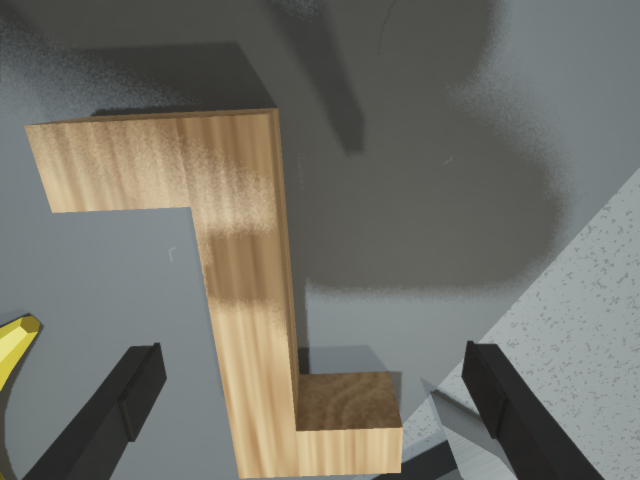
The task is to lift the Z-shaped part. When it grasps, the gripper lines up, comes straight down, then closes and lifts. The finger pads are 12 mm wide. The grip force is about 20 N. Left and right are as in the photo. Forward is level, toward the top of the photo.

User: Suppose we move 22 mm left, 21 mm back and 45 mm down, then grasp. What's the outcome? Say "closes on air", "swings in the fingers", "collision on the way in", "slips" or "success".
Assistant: success
